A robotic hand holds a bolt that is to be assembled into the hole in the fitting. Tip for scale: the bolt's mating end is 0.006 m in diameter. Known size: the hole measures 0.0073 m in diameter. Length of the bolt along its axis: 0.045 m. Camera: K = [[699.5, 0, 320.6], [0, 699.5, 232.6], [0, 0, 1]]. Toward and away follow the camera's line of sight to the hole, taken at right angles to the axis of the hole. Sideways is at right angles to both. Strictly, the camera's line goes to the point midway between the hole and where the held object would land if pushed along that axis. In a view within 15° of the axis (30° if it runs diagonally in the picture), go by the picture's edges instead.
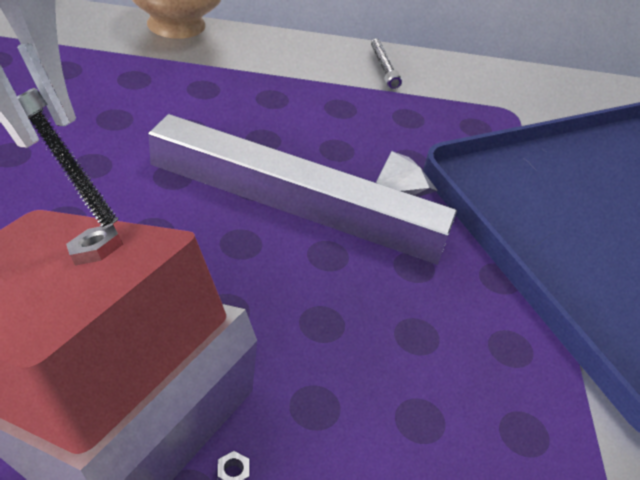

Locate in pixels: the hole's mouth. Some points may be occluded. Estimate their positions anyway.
(92, 238)
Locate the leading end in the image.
(110, 224)
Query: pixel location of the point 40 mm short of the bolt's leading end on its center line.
(31, 109)
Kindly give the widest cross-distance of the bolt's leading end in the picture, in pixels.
19 px
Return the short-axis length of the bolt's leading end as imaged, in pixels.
3 px
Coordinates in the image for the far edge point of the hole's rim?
(90, 234)
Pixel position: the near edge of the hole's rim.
(93, 243)
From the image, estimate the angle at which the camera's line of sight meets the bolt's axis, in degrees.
81°
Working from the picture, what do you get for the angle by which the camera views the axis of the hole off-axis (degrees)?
67°
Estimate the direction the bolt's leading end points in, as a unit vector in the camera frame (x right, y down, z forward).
[0.48, 0.82, 0.32]
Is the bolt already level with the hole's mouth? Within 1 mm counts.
Yes
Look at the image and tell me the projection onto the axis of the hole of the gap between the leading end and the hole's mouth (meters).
0.0009 m
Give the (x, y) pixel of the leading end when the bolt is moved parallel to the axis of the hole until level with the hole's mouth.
(111, 226)
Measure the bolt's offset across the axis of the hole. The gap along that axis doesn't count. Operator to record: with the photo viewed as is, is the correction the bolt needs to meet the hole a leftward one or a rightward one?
Leftward
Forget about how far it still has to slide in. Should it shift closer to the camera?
Yes
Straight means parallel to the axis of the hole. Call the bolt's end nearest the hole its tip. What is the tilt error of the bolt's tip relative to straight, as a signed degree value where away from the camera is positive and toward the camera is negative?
-13°
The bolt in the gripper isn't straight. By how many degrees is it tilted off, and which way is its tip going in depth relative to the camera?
13°, tip toward the camera
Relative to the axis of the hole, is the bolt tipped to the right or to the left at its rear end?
Left
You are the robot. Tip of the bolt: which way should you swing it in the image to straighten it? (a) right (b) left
b
